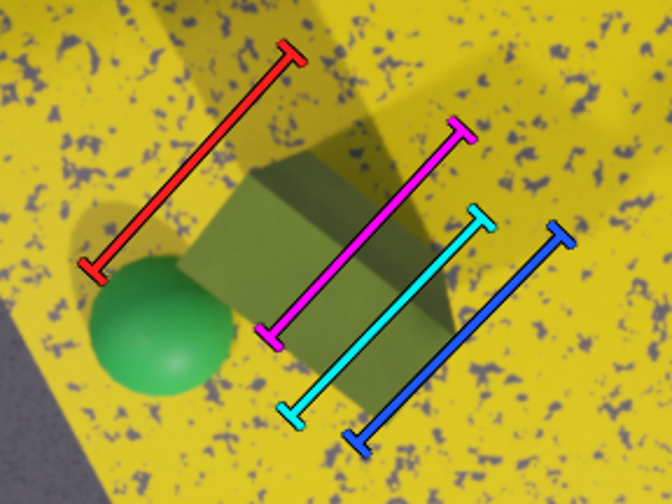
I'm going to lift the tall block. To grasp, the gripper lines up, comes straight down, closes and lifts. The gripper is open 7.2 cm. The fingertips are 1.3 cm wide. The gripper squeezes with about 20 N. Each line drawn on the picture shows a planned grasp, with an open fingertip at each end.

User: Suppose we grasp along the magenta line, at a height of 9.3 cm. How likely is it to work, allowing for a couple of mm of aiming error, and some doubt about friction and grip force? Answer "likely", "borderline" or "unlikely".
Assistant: likely
